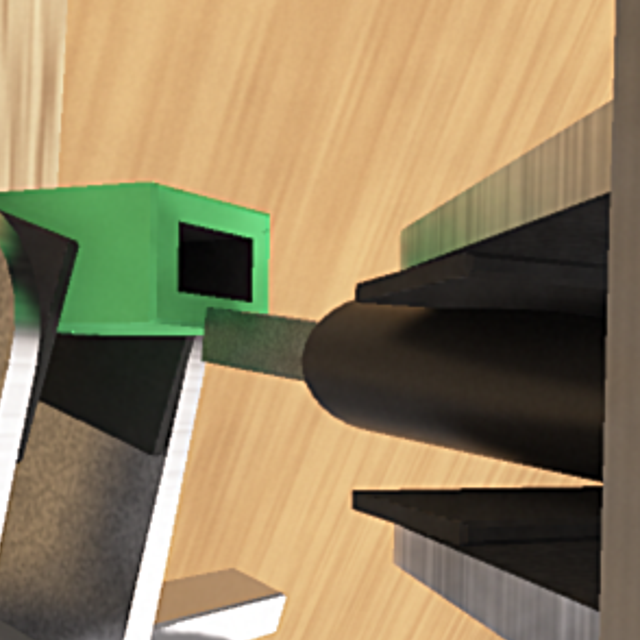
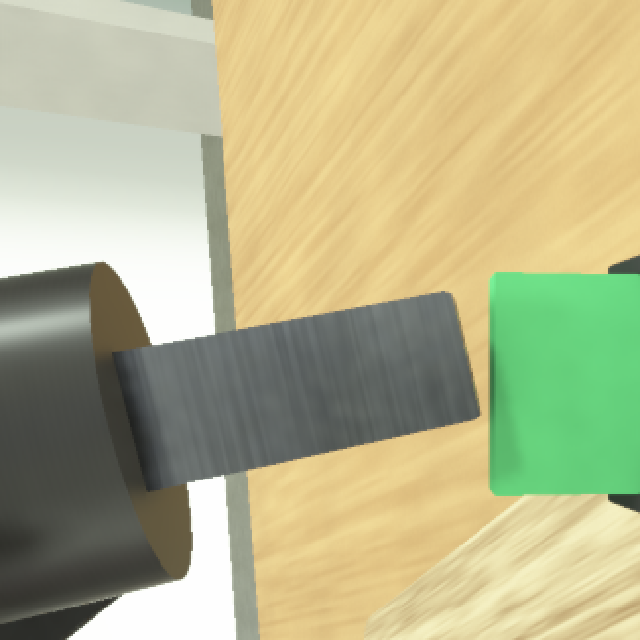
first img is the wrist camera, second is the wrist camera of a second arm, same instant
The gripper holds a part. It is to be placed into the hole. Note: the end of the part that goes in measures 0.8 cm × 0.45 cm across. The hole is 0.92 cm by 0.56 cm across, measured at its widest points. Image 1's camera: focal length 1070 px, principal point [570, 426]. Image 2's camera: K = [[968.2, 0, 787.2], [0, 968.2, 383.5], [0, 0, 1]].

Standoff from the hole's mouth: 1.2 mm
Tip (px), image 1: [241, 337]
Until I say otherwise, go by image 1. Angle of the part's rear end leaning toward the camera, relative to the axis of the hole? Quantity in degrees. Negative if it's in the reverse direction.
13
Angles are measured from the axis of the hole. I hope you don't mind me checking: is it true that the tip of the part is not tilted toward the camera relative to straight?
Yes
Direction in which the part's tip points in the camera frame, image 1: [-0.82, -0.16, 0.56]
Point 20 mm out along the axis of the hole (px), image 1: [429, 257]
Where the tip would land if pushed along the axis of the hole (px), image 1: [230, 337]
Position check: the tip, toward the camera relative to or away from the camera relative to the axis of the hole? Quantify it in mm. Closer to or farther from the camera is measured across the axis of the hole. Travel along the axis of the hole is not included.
Away, 1.1 mm
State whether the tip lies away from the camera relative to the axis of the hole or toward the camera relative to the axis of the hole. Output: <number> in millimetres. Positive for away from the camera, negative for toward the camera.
1.1
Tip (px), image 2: [467, 356]
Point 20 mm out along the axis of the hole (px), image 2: [189, 383]
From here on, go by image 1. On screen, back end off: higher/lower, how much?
Lower, 6°
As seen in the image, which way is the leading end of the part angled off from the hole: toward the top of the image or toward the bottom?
top
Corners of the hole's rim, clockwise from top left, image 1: [178, 220], [253, 238], [252, 303], [177, 292]
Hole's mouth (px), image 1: [217, 263]
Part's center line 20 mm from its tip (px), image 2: [111, 428]
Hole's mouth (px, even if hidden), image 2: [500, 383]
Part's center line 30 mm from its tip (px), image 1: [524, 385]
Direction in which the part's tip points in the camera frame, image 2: [0.94, -0.22, 0.27]
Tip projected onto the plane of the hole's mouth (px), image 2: [487, 356]
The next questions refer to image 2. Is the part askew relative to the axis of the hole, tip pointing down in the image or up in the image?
Up
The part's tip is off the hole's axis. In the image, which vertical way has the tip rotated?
Up
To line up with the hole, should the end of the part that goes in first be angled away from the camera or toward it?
toward
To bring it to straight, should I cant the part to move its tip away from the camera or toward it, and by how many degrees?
Tip toward the camera, 7°
